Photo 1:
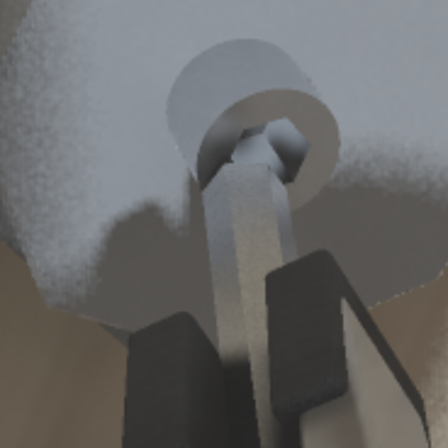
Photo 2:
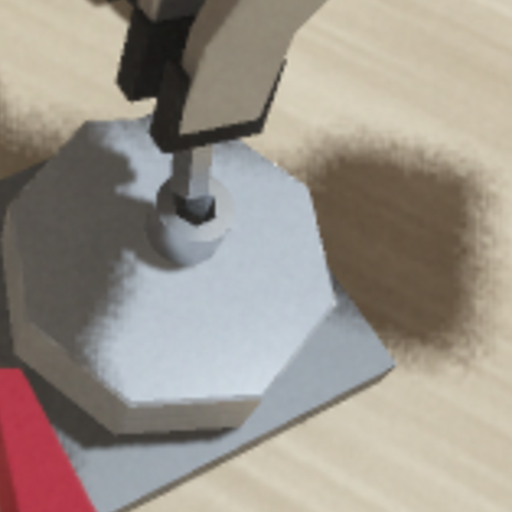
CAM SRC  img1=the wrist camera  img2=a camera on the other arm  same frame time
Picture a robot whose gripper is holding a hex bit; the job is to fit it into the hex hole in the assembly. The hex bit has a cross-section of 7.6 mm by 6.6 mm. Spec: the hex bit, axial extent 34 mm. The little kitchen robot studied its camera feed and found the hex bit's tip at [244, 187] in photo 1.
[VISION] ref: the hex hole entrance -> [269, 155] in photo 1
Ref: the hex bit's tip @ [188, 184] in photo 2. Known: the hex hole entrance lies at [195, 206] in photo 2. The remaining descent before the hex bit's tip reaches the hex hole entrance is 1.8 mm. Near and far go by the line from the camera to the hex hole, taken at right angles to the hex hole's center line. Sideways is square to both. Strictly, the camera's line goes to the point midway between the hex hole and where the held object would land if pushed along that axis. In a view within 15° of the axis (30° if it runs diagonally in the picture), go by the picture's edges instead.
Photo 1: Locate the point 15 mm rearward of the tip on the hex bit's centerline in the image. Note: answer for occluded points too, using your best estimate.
[260, 305]
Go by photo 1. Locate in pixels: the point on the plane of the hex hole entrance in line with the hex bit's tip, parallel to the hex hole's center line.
[237, 177]
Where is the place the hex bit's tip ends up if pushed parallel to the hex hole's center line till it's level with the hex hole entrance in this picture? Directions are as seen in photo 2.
[186, 189]
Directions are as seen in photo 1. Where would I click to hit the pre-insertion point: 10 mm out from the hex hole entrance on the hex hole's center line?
[305, 213]
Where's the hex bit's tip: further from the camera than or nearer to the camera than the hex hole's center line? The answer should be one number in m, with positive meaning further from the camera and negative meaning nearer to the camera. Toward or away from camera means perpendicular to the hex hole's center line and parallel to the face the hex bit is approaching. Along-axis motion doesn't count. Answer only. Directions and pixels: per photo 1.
0.000
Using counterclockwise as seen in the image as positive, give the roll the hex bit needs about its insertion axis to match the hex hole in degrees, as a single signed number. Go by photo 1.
7.4
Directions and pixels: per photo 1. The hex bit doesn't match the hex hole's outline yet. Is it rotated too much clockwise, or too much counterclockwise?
It's rotated too much clockwise.
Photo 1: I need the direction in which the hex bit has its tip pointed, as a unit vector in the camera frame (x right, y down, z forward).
[-0.09, -0.62, 0.78]
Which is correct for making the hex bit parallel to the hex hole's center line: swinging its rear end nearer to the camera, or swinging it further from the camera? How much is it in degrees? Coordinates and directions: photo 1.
nearer, 2.4 degrees
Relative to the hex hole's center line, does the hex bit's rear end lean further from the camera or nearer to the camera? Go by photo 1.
further
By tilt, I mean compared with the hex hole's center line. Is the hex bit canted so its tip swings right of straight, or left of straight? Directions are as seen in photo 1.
Right
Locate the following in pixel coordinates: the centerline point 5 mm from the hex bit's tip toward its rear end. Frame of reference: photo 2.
[190, 166]
